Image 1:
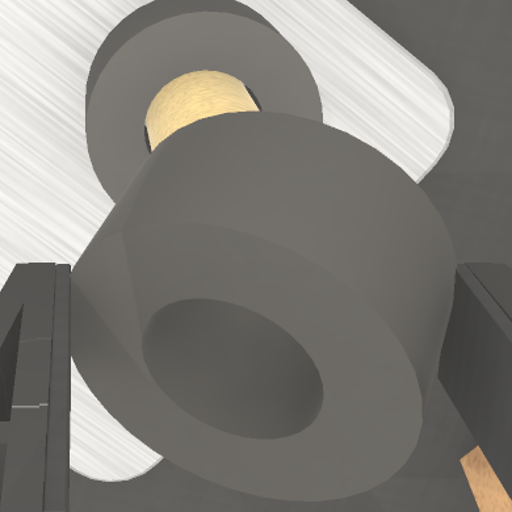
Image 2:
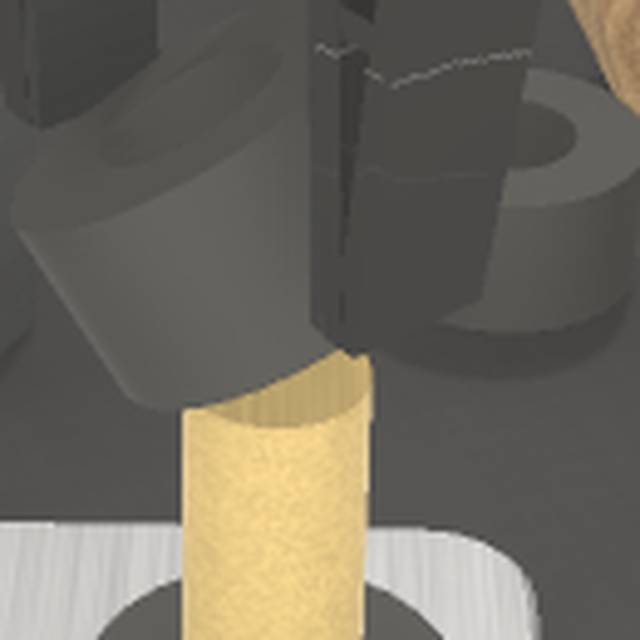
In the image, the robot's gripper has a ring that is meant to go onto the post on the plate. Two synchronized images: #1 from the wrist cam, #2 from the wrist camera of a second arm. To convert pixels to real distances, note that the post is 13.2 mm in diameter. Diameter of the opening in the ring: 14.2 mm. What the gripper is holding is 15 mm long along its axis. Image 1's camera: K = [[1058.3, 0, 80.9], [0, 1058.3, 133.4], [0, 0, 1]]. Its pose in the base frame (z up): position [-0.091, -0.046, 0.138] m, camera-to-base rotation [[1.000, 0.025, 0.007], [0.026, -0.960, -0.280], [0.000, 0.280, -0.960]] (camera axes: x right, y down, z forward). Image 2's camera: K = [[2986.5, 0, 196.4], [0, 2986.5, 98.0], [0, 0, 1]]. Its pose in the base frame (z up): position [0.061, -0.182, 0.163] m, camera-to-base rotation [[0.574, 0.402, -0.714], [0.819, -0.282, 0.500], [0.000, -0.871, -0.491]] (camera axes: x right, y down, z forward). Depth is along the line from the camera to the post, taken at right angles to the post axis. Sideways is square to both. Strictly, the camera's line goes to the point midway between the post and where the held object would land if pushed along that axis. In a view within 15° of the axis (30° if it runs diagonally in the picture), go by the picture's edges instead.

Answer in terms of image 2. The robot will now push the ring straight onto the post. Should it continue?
No. Tilt the ring's rear end 31° right and 9° closer to the camera, pivoting on its leading end. Move the ring 2 mm left and 2 mm farther from the camera. Then guide it straight on.
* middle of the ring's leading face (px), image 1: [285, 248]
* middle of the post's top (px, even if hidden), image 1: [237, 211]
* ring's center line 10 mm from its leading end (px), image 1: [248, 329]
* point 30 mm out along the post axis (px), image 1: [302, 371]
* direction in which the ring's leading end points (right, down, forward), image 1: [0.42, -0.55, 0.72]
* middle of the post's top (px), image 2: [276, 372]
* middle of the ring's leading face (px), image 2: [302, 280]
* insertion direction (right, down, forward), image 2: [0.00, 0.87, 0.49]
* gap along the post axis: 9 mm
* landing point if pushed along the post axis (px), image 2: [300, 391]
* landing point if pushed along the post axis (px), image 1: [267, 211]
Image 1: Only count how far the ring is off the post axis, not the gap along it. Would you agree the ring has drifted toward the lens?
No
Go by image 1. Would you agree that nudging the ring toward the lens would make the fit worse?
No
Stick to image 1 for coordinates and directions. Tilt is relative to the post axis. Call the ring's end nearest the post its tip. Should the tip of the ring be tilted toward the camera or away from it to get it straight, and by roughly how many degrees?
Away from the camera, 8°
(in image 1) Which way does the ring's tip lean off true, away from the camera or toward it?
Toward
